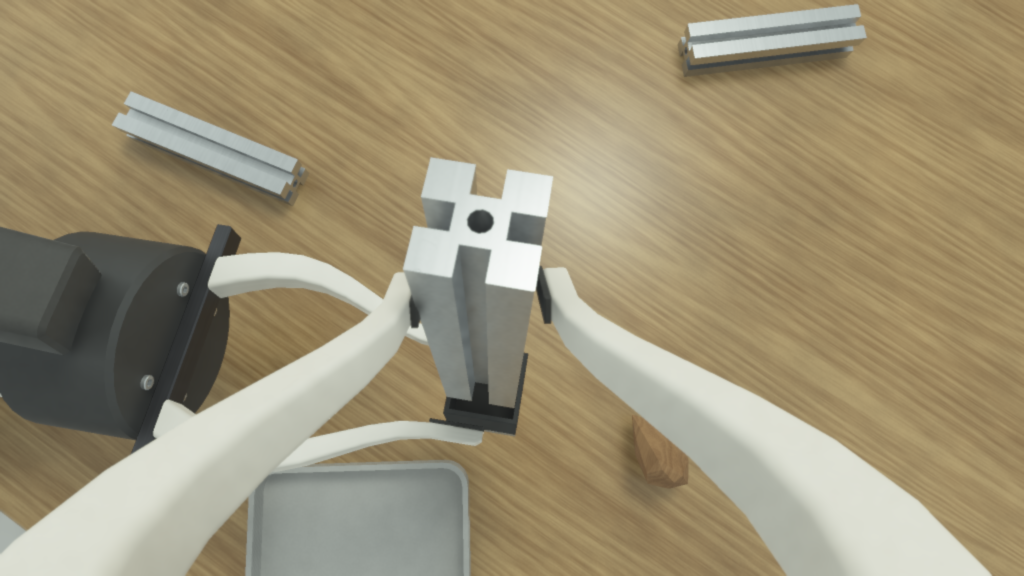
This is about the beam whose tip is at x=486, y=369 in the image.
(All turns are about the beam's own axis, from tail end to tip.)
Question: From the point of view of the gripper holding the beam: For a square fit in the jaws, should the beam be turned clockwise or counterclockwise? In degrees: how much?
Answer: counterclockwise, 12°
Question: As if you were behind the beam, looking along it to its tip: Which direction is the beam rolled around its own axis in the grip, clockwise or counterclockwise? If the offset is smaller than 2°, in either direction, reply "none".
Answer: clockwise
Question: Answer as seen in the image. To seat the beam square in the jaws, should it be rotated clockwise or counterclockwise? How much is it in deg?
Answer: counterclockwise, 12°
